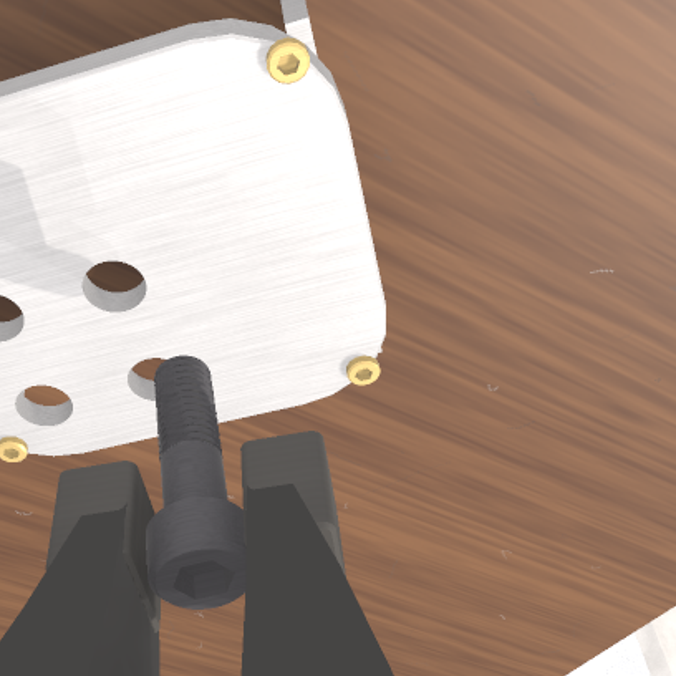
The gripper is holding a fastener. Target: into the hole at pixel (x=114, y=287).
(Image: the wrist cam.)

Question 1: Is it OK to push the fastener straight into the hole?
Not yet. Swing the fastener's rear end 4° left and 3° away from the camera, pivoting on its leading end. Move the fastener 10.0 mm left and 1.9 mm towards the camera. Then slide it straight in.

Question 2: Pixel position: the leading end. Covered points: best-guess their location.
(182, 376)

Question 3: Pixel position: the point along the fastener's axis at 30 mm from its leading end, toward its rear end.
(200, 546)

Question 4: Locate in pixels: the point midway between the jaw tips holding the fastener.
(200, 492)

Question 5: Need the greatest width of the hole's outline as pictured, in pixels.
65 px

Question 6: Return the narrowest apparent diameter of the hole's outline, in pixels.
51 px

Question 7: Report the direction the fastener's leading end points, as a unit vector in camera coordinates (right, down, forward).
[-0.08, -0.69, 0.72]

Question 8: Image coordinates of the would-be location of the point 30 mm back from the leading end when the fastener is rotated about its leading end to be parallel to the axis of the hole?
(183, 554)

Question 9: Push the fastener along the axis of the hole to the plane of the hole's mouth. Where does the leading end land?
(182, 300)
